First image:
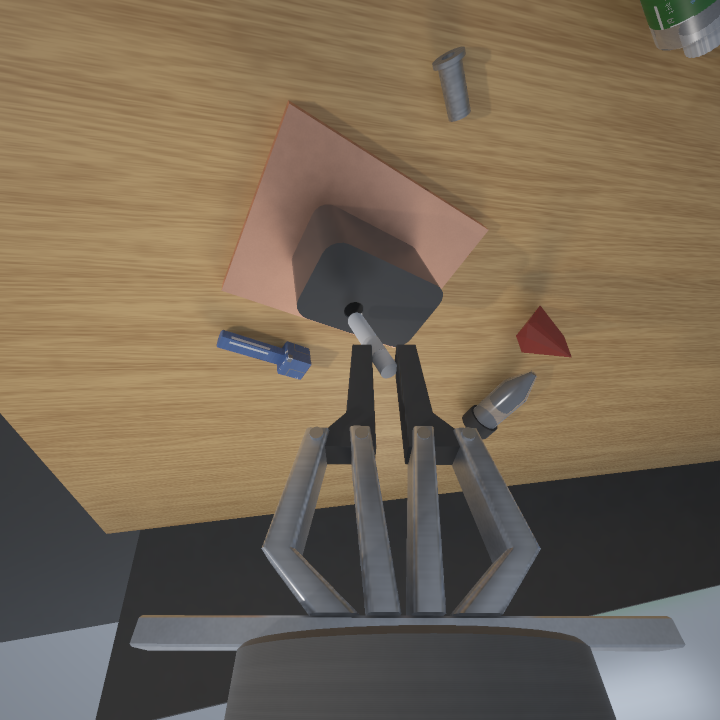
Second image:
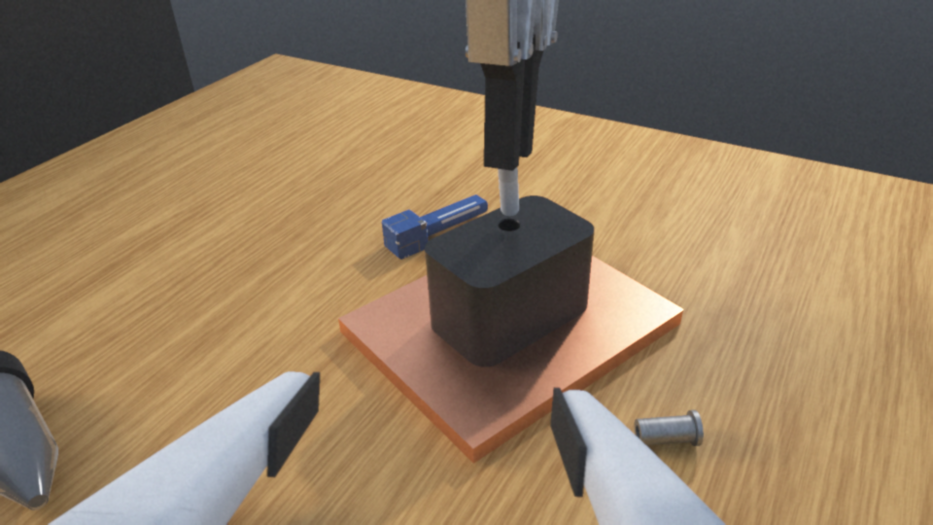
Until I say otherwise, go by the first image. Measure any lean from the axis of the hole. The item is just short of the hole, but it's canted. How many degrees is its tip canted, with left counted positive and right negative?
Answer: +11°
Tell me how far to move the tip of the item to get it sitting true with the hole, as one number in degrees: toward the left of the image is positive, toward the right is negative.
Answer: -11°
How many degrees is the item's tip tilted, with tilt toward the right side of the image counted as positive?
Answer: -11°
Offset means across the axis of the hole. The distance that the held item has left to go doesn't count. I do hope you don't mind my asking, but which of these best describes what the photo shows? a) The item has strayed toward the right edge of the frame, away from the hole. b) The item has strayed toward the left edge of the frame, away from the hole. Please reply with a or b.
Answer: b
